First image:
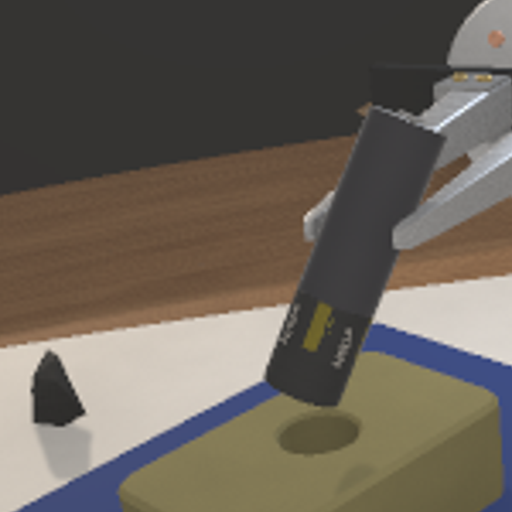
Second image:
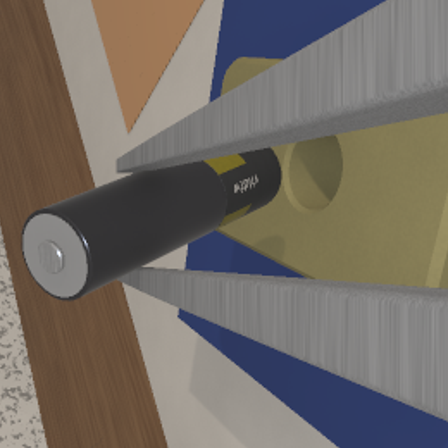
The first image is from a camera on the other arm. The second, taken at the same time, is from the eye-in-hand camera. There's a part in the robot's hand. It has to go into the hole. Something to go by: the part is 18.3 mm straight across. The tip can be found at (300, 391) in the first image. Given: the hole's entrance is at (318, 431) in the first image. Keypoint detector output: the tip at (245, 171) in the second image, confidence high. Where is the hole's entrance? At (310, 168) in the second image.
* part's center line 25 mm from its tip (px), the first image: (340, 288)
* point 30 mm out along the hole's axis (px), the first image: (302, 314)
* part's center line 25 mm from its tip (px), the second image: (181, 199)
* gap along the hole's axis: 13.4 mm
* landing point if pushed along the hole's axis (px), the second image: (296, 172)
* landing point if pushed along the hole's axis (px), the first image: (308, 442)

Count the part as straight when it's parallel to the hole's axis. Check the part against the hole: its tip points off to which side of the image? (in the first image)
Left

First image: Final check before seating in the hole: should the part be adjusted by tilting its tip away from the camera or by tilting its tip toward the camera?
It should be adjusted by tilting its tip 10.6° away from the camera.

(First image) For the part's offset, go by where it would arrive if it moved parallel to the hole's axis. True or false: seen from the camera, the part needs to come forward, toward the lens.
False

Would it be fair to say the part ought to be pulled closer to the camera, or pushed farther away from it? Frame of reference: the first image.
pushed

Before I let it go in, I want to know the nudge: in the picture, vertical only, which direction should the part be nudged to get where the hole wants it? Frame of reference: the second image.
Up
